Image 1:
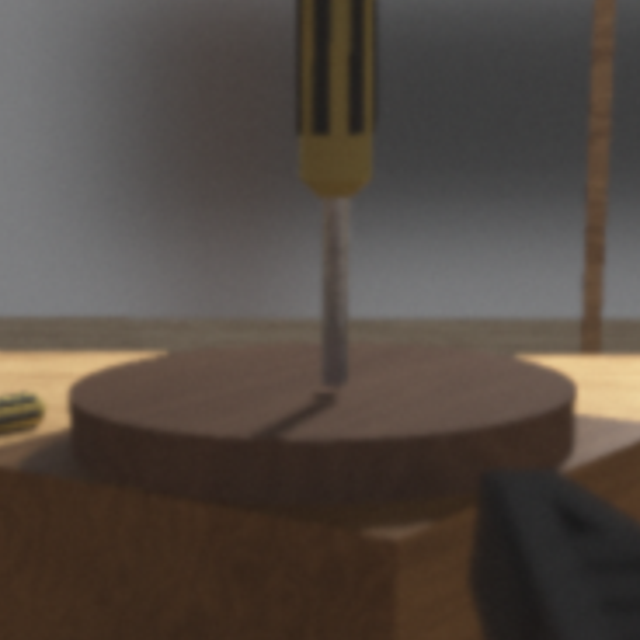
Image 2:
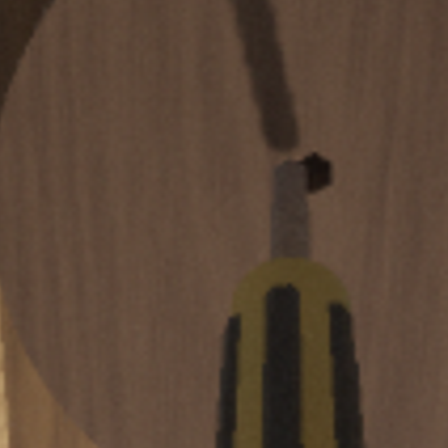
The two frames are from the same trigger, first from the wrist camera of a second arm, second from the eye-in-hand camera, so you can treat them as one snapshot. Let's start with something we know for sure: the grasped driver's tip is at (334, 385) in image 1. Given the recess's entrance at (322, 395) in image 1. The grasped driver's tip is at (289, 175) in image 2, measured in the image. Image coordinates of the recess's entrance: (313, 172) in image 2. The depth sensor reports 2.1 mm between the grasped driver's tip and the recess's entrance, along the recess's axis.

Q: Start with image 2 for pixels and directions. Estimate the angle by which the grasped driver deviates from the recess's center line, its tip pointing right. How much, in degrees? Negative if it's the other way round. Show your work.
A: Tip at (289, 175)
50 mm back along its center line: (291, 395)
If it were straight, that would be at (291, 392)
The difference has a component of 0.2 px right
At about 11.41 px/mm, that's 0.2 / 11.41 = 0.0 mm
Its tail end leans asin(0.0 / 50) = 0° that way
Final answer: 0
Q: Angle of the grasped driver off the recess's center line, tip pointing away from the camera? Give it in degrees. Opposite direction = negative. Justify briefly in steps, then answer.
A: If it were straight, the grasped driver would be seen about 22° from end-on
It's seen about 22° from end-on
Its tail end leans 22 - 22 = 0°
Final answer: 0
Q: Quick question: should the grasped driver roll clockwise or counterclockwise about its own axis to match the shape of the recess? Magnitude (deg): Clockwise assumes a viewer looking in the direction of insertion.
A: Can't tell exactly from this view: probably between 16° clockwise and 12° counterclockwise. I'd look again from closer, or from another side.
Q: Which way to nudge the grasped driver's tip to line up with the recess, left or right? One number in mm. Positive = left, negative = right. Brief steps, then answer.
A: Tip at (289, 175), recess at (313, 172)
Gap along the axis ≈ 2.1 mm
Pushed straight in, it lands at (289, 168)
Its miss has a component of 23.8 px left
Scale that way ≈ 8.77 px/mm
Offset = 23.8 / 8.77 = 2.7 mm
Final answer: -2.7
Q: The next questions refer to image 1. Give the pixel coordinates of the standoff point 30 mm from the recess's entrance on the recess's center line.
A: (322, 215)
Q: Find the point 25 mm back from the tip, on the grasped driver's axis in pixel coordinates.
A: (335, 234)
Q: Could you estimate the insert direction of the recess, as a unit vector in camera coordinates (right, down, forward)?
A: [0.03, 0.96, 0.27]
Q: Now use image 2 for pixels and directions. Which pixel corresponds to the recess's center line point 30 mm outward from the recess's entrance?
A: (318, 287)
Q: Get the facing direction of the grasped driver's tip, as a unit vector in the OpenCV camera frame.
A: [-0.01, -0.58, 0.81]
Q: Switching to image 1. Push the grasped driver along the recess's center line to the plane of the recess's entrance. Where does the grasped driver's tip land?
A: (334, 397)
